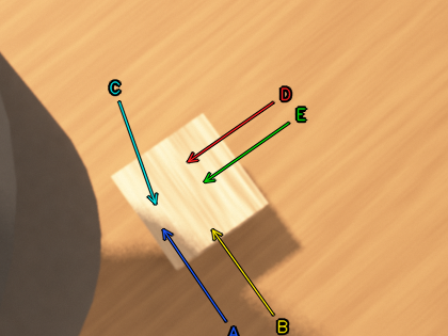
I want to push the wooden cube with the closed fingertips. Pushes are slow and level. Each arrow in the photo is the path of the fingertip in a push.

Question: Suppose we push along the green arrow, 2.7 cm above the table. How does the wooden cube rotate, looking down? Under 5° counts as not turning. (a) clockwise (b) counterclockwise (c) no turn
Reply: c
